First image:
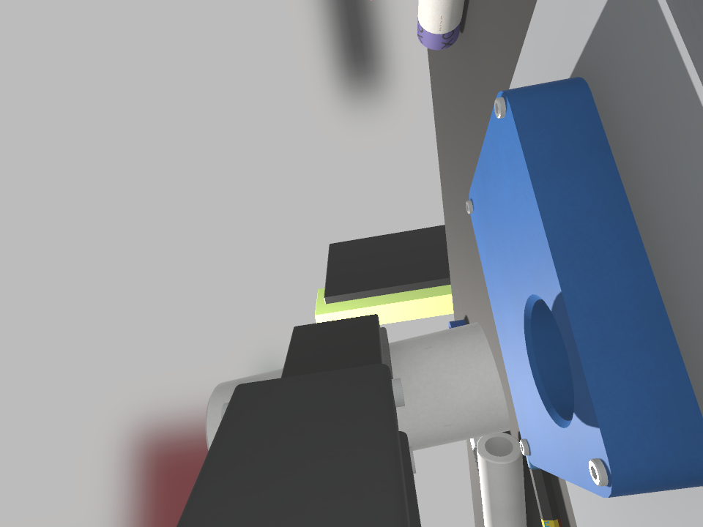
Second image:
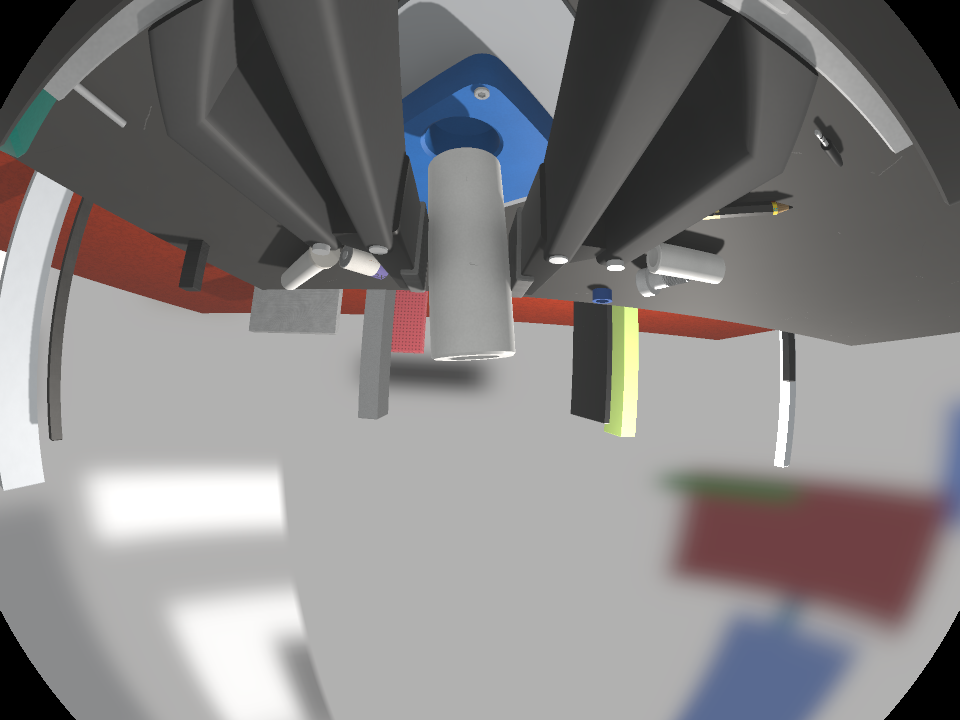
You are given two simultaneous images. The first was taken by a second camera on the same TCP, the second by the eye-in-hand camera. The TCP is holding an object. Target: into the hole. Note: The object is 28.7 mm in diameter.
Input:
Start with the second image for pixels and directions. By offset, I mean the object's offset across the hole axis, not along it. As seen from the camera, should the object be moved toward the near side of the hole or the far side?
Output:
far

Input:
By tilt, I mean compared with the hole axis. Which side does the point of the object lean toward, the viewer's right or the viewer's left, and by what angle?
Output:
The viewer's left, 6°

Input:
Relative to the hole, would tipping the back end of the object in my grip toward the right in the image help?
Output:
No

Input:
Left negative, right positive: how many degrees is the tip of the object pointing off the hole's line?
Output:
-6°

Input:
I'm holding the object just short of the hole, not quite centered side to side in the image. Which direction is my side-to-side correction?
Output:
Leftward.

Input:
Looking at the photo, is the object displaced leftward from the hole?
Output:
No

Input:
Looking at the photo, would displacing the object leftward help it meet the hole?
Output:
Yes
